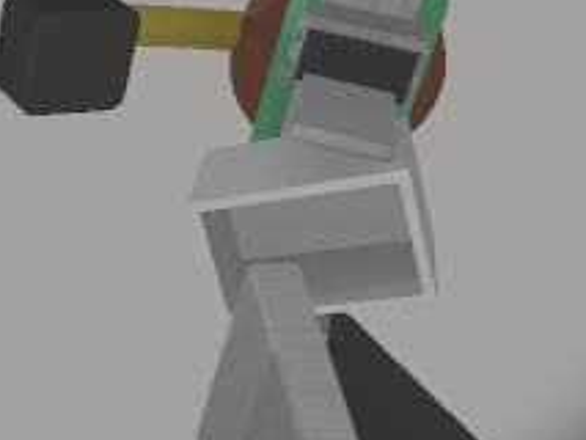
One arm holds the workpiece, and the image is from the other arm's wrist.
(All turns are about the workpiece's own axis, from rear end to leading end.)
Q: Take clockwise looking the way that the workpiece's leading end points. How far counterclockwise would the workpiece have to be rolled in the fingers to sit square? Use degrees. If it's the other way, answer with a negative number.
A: 28
